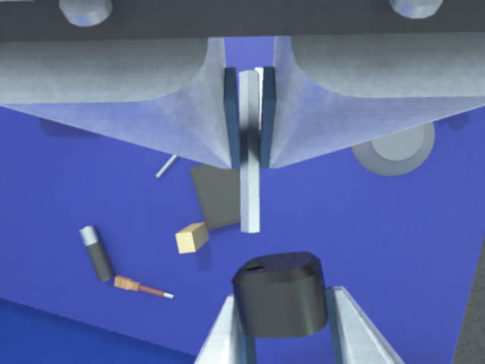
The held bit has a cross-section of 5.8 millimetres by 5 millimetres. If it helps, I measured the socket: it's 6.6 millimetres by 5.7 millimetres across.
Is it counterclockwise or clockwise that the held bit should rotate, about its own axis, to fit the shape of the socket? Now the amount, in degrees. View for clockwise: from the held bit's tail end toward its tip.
clockwise, 7.9 deg
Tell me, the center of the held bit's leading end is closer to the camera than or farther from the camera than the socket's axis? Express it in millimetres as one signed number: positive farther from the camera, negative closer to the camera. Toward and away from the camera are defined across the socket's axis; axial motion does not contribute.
-5
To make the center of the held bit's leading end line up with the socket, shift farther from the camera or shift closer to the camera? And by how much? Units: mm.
farther, 5 mm
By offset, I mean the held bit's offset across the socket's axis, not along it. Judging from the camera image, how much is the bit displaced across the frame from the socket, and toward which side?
1 mm toward the right
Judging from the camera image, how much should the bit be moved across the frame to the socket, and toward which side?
1 mm toward the left
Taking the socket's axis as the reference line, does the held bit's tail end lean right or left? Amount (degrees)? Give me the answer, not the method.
right, 9.3 deg
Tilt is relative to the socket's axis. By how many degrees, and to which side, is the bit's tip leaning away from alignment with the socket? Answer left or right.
9.3 degrees, left
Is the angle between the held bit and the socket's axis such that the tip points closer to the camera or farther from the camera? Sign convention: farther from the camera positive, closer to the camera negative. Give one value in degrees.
6.8
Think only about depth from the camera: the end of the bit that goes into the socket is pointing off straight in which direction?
Away from the camera
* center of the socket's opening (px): (254, 267)
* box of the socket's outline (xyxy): [243, 264, 264, 270]
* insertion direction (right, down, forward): [0.17, 0.98, -0.05]
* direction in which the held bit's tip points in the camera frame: [0.01, 1.00, 0.07]
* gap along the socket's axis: 11 mm
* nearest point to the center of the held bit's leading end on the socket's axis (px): (247, 230)
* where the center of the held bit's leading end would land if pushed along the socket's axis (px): (257, 271)
